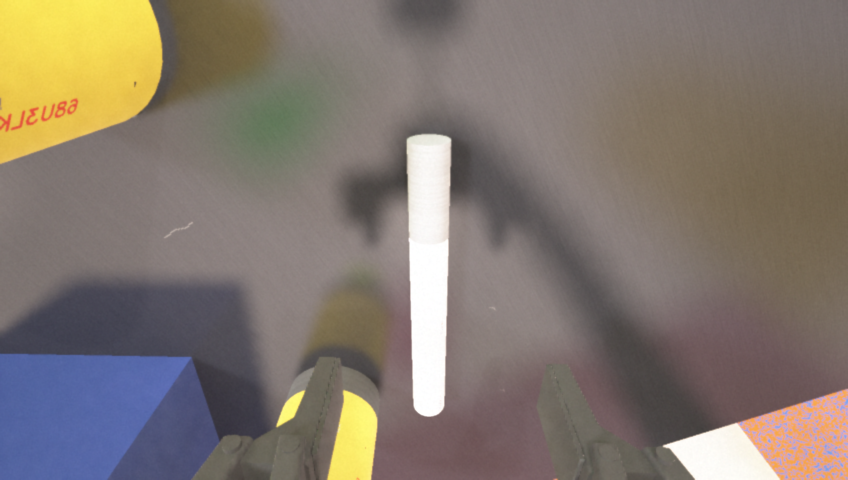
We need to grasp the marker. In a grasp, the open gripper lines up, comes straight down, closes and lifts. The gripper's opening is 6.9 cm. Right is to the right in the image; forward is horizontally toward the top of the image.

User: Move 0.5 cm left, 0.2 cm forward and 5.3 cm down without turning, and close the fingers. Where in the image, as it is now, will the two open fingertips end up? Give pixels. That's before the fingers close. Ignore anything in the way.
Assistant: (352, 286) and (503, 290)

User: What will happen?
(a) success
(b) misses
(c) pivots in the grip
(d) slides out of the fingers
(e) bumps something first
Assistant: a
